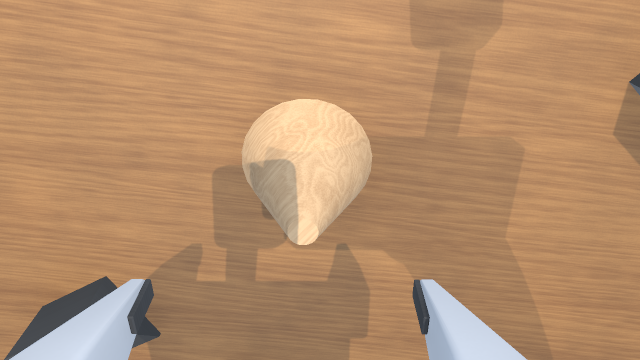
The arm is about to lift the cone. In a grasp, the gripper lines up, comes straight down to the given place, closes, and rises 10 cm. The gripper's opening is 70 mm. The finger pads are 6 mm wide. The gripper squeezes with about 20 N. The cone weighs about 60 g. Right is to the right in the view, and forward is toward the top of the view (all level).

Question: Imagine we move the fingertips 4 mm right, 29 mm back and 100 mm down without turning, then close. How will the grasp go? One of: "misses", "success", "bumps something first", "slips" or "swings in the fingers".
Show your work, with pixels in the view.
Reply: Open fingertips: (235, 193) and (380, 194)
Their height above the table: 28 mm
Way in: clear.
The fingers overlap it by 38 mm from their tips.
Width at the pads: 44 mm
Once gripped, the pads press on it about 25° from head-on.
Weight: about 60 g
Center of mass: (305, 179), 4 mm horizontally from the middle of where it's gripped
The pads can hold that.
Answer: success

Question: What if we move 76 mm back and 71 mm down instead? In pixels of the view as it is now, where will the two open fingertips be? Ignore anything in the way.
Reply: (225, 311) and (372, 311)

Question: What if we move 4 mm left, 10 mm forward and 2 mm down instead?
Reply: (134, 252) and (400, 253)

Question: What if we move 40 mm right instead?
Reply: (303, 286) and (563, 287)

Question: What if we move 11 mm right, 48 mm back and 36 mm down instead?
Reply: (230, 320) and (413, 320)

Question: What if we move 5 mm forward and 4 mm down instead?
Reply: (153, 262) and (412, 263)
